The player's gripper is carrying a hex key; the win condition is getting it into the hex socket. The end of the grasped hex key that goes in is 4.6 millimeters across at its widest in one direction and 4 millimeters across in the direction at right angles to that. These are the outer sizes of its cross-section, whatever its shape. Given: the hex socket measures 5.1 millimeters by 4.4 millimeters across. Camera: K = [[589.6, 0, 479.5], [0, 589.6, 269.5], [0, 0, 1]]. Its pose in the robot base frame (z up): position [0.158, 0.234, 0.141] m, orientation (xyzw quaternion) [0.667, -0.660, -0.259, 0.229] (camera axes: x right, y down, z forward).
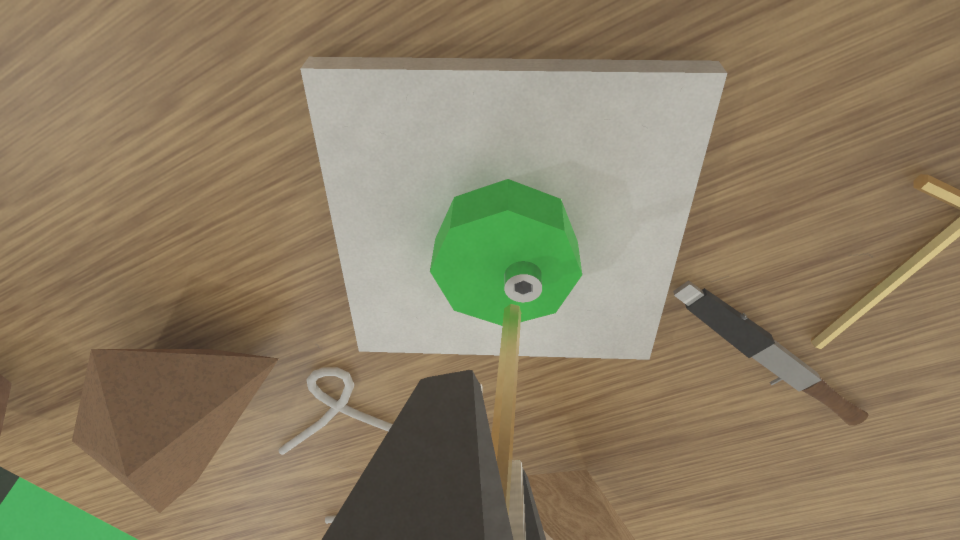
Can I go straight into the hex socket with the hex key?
No. Tilt the hex key's back end 3° to the right and 5° away from the viewer, pivoting on its tip. Roll it 16° clockwise, as seen from its back end. Shift the hex key 2.8 mm to the right and 1.6 mm toward the viewer. Then push it straight in.
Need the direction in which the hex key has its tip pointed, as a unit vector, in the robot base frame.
[-0.09, -0.05, -0.99]
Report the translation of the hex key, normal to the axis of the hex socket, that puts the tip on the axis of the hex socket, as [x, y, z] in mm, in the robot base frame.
[1.8, -2.7, 0.0]
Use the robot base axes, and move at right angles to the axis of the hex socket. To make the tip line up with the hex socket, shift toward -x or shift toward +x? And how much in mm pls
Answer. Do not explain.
+x, 1.8 mm
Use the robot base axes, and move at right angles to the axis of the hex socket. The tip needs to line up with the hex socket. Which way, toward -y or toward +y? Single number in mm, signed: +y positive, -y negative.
-2.7
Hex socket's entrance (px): (523, 288)
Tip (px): (512, 309)
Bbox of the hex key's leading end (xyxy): [504, 303, 521, 316]
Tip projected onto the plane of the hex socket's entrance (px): (512, 293)
